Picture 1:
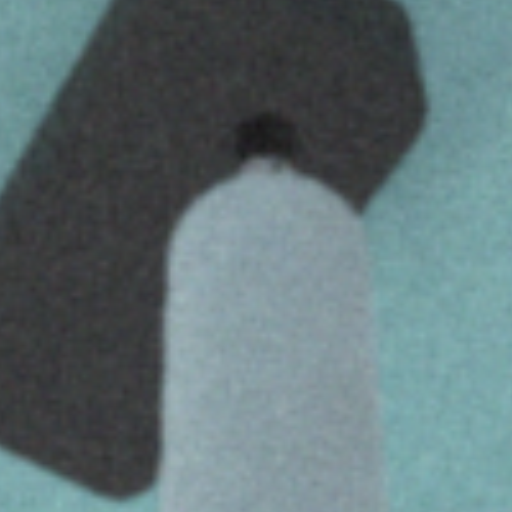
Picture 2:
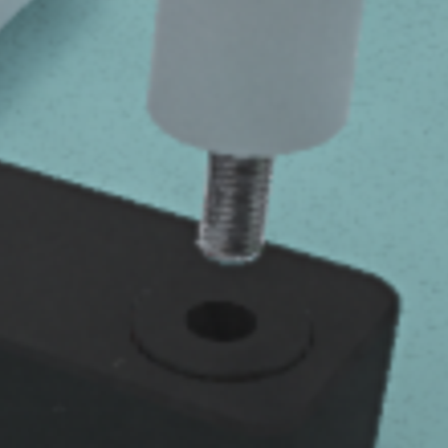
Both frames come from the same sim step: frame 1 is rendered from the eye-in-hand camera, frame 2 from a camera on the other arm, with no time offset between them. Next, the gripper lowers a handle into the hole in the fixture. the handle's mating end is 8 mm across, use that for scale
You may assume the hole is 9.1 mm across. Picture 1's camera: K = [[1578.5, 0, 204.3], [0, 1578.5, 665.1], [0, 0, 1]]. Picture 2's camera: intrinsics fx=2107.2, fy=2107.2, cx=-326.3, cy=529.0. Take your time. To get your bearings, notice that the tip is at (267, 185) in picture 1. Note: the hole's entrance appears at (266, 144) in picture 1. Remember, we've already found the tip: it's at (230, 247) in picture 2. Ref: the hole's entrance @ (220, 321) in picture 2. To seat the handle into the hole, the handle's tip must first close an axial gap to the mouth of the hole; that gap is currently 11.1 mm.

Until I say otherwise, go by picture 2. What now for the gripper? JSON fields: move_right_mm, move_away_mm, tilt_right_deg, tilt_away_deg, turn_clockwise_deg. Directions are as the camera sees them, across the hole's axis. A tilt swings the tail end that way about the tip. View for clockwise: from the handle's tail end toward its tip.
{"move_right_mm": -0.1, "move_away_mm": 0.0, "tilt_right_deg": 0, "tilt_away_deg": 0, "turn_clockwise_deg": 0}

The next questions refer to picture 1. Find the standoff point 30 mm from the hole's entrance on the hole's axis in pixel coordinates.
(269, 263)

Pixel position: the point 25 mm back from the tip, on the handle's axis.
(269, 290)

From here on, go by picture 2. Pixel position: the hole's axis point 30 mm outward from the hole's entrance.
(245, 112)

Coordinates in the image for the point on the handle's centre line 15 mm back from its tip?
(242, 141)

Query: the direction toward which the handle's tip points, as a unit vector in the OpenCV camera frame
[0.07, 0.76, 0.65]

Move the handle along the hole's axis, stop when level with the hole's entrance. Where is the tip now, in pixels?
(221, 321)

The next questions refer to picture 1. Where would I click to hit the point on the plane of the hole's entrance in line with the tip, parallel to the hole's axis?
(266, 143)
